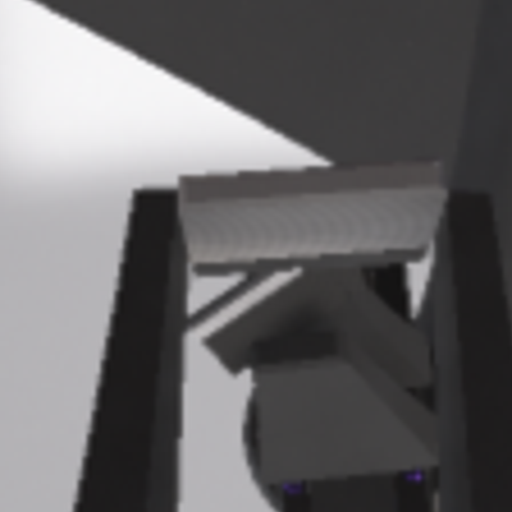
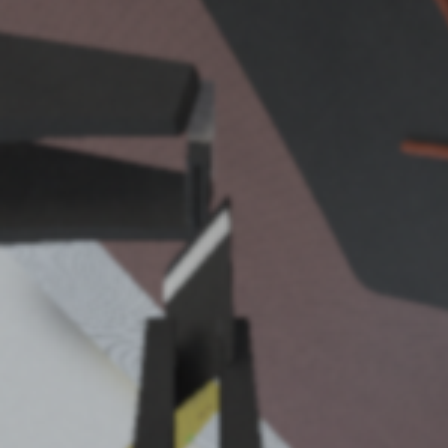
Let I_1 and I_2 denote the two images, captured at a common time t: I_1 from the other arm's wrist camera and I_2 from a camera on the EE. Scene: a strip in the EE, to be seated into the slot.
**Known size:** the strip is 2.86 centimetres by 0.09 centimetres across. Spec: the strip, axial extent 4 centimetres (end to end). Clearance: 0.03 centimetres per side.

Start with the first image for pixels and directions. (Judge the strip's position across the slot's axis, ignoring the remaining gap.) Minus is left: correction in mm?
6 mm

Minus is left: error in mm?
-6 mm

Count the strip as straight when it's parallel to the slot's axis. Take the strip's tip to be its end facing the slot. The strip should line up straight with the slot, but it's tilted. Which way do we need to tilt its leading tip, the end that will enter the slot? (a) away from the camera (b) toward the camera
a

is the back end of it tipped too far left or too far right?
right

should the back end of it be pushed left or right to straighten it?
left
